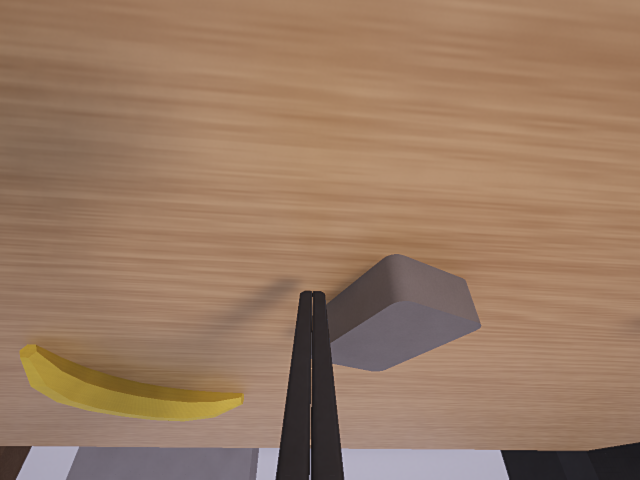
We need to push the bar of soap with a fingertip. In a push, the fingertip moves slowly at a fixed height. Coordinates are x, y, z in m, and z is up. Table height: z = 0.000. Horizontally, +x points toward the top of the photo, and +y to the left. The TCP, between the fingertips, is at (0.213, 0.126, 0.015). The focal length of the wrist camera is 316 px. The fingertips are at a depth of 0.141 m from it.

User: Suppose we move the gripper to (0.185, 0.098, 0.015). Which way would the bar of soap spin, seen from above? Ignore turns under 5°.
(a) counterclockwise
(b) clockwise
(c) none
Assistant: c

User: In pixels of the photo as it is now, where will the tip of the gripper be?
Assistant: (369, 321)

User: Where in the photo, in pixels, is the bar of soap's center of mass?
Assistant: (384, 322)

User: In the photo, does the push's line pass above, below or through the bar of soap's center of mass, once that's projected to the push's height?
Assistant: Through it
